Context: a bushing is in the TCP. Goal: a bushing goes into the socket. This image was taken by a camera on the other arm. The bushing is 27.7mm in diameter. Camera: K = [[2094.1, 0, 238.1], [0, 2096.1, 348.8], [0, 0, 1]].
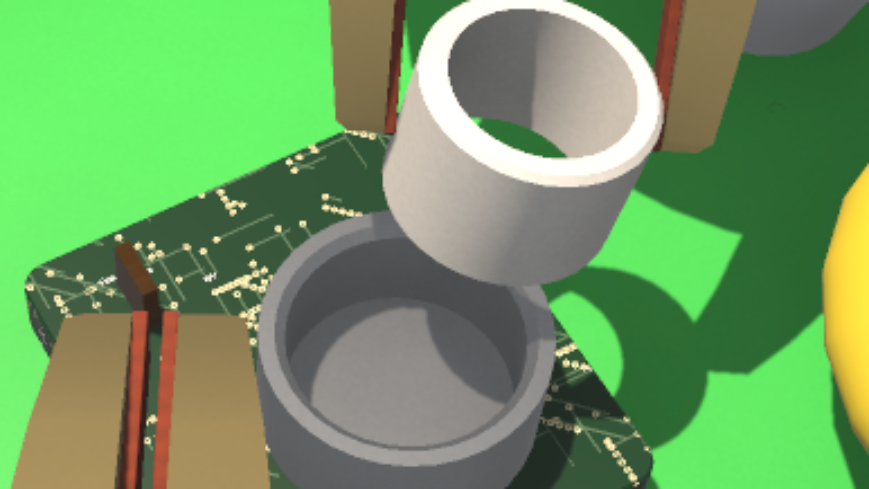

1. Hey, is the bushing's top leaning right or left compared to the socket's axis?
right
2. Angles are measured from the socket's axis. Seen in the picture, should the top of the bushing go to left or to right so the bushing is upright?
left
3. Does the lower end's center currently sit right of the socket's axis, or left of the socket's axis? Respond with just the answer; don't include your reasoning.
right
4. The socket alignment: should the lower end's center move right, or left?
left
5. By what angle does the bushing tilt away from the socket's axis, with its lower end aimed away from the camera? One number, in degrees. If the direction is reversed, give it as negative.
-5
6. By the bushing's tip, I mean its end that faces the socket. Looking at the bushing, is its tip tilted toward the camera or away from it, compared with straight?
toward
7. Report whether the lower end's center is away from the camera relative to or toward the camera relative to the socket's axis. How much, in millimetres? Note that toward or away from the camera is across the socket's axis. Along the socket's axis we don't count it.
away, 15.9 mm
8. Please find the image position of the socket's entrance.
(406,333)
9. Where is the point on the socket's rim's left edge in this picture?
(286,314)
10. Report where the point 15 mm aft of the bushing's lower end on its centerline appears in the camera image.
(533,106)
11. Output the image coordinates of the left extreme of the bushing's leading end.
(383,160)
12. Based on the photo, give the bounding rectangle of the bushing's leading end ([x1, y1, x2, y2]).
[382, 98, 612, 286]
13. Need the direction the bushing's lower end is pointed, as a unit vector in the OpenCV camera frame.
[-0.16, 0.55, 0.82]
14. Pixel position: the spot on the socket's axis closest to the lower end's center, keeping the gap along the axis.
(412,292)
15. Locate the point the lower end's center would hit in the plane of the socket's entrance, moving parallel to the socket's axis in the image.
(490,232)
